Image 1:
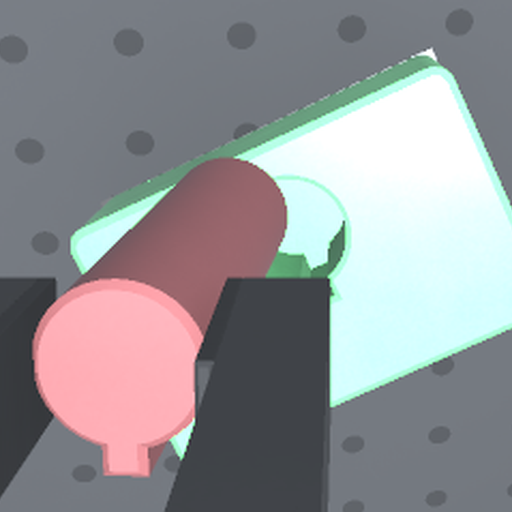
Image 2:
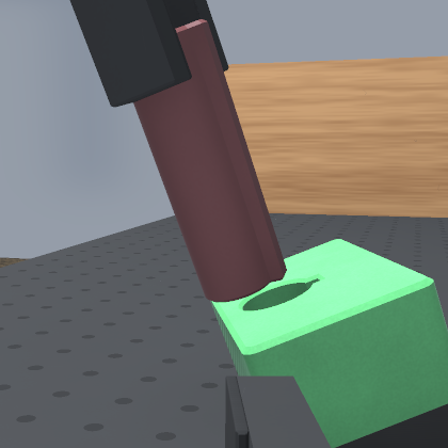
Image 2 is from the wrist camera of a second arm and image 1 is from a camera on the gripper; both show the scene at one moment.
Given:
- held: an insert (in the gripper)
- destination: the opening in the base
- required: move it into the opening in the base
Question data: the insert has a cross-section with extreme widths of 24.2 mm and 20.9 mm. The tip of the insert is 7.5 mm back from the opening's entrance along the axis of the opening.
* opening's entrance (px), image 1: (288, 237)
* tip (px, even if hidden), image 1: (230, 214)
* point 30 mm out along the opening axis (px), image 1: (279, 281)
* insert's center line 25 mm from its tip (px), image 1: (200, 255)
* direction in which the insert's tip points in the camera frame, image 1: [0.08, -0.23, 0.97]
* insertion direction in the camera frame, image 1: [0.00, -0.19, 0.98]
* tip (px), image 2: (240, 287)
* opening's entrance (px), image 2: (275, 294)
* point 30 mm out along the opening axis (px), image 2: (241, 198)
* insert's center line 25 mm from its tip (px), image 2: (212, 205)
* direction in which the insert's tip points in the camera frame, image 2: [0.34, 0.88, 0.35]
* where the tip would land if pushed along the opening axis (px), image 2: (249, 310)
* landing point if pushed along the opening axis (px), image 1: (234, 205)
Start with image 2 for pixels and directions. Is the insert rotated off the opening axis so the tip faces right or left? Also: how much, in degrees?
1° left
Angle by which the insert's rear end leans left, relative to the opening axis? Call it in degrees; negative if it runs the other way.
-1
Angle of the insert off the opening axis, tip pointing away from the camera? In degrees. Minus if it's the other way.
5
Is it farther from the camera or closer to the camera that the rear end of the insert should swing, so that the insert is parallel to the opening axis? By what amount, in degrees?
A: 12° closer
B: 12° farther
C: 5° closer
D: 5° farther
D
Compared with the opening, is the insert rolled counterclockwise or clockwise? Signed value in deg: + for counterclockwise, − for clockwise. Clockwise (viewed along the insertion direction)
-25
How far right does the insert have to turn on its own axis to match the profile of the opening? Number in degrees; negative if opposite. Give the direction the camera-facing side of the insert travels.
25
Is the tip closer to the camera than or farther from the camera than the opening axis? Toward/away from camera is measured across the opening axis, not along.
closer
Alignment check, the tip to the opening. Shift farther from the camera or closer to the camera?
farther
